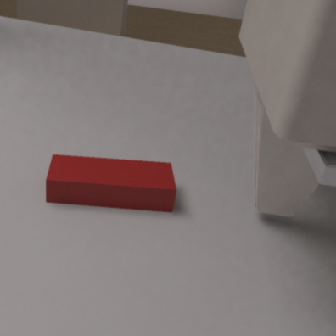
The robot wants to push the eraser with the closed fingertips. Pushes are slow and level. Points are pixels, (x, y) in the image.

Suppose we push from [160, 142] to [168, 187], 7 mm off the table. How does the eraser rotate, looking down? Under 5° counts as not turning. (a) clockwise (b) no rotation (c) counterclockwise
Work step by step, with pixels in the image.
In the image, it goes mostly down.
The center of mass is at [109, 182].
The push's line passes right of the center of mass.
Pushing down, right of the center of mass, turns it clockwise.
Answer: a
